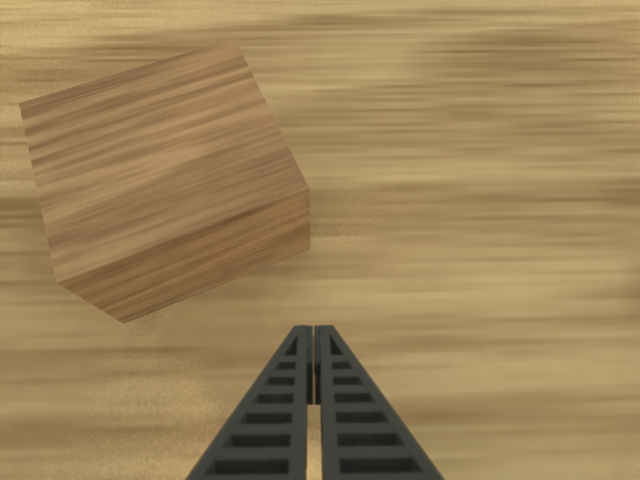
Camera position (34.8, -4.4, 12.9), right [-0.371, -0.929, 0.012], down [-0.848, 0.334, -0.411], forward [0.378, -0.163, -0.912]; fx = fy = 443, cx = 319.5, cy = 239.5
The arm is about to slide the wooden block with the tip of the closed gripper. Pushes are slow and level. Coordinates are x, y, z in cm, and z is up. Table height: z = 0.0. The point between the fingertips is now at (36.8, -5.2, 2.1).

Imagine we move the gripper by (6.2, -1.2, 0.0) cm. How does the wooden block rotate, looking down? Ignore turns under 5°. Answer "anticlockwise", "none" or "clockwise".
anticlockwise
